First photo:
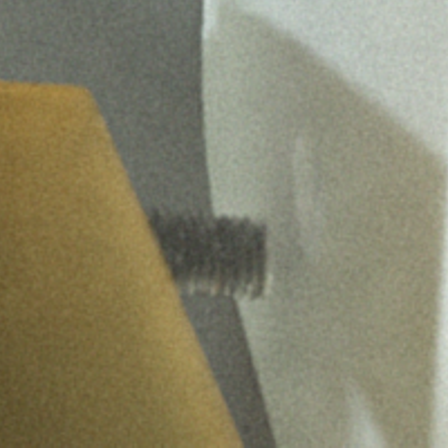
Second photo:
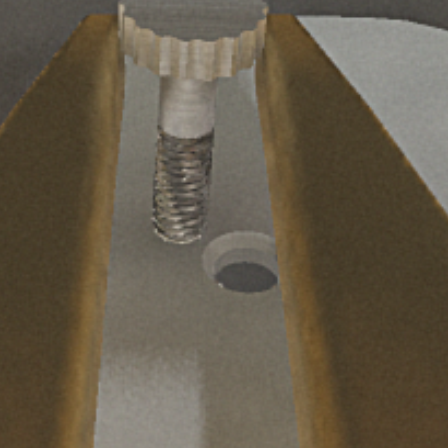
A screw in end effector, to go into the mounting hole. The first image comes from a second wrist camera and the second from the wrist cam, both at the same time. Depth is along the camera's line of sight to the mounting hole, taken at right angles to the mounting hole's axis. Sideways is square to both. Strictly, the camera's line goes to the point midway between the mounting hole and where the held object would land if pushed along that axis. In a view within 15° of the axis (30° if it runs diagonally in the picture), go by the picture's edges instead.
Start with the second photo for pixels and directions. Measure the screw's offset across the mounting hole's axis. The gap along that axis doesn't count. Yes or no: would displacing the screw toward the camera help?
Yes

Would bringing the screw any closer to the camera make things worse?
No

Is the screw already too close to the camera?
No

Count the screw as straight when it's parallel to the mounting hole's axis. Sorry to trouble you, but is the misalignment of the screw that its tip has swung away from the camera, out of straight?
Yes

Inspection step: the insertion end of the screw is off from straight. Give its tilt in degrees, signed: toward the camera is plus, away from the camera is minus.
-2°

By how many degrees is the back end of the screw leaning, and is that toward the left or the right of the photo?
3°, toward the right.

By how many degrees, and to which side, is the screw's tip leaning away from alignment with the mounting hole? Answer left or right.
3 degrees, left

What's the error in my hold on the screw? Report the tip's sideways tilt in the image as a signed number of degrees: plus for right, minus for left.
-3°

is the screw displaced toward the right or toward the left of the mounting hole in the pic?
toward the left
